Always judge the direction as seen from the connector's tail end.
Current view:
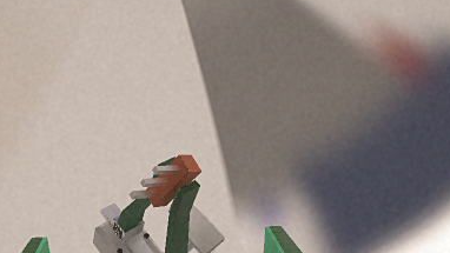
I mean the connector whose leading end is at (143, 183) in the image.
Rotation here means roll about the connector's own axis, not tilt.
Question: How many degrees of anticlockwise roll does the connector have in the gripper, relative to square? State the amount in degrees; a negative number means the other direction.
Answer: 7
